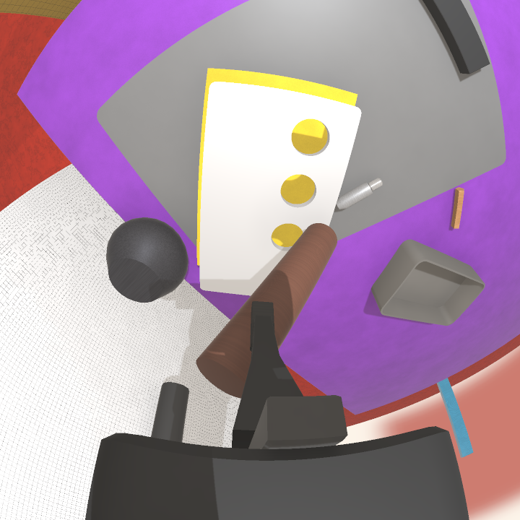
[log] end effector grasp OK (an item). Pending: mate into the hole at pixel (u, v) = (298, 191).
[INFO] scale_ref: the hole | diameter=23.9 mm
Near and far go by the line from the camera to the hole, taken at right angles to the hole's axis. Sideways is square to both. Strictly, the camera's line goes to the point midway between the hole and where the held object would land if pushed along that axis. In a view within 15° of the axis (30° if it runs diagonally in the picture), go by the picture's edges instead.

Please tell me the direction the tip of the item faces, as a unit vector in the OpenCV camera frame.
[0.48, -0.50, 0.72]
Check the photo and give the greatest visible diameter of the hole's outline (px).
36 px
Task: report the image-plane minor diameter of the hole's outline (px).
33 px
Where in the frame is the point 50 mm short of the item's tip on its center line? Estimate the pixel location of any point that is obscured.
(291,281)
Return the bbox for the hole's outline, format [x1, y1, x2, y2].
[280, 174, 316, 207]
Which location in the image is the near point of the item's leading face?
(316,223)
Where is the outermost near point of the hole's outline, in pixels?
(292,175)
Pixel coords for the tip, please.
(320,239)
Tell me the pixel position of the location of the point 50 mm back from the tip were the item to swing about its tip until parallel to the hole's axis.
(338,292)
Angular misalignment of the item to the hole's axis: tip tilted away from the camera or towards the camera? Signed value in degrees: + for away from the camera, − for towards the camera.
14.4
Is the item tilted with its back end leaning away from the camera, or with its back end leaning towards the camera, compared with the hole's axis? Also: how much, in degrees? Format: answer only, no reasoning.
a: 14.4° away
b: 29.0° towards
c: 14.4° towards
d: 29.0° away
c
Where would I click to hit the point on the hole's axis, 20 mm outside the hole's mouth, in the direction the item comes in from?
(303,203)
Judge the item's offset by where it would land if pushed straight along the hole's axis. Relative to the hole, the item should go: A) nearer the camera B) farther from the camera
A
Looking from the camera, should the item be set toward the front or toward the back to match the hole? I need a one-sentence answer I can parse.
It should be set toward the front.
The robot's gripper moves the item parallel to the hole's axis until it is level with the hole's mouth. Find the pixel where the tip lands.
(316,226)
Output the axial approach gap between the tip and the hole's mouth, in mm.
16.6 mm
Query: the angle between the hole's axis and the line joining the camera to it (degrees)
23.4°
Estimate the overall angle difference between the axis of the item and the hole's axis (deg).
28.6°
